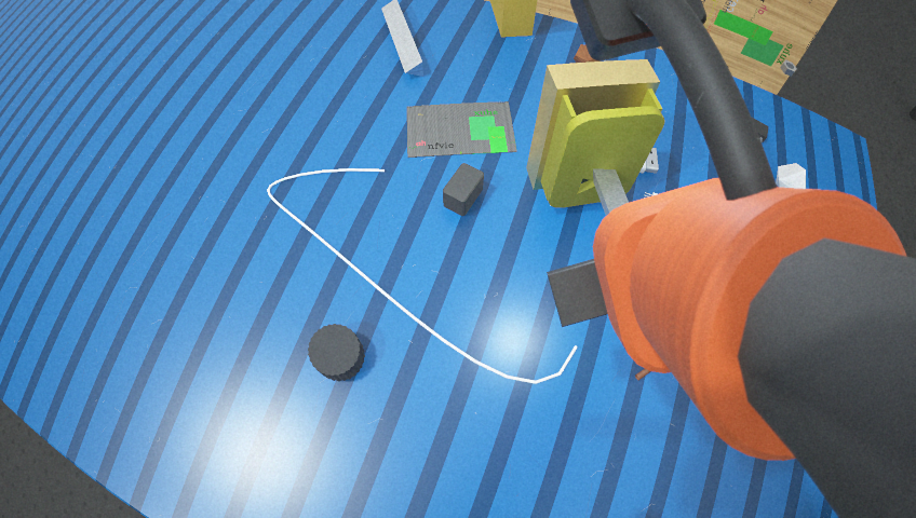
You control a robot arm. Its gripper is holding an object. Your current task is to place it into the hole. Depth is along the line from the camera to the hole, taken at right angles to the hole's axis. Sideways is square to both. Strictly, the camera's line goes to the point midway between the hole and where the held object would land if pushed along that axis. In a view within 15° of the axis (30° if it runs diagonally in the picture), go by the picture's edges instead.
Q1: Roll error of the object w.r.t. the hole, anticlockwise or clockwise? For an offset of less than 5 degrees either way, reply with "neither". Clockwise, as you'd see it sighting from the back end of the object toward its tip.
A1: Anticlockwise
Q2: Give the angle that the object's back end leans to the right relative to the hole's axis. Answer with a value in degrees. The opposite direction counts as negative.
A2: 0
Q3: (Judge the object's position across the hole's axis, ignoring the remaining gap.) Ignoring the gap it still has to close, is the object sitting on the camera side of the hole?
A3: Yes
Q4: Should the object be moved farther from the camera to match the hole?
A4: Yes
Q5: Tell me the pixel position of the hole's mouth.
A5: (587, 185)
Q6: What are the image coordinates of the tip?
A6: (600, 173)
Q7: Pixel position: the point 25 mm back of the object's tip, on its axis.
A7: (612, 205)
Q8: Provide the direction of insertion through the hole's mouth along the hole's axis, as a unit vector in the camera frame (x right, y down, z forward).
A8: [-0.19, -0.90, 0.40]
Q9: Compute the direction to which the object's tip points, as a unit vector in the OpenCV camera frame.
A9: [-0.19, -0.90, 0.40]
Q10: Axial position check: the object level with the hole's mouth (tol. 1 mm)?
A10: Yes
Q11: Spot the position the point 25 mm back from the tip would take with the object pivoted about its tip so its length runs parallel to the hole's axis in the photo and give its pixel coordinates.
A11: (612, 205)
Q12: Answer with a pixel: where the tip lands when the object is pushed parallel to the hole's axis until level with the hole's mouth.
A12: (600, 173)
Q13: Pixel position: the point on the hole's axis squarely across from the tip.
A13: (587, 185)
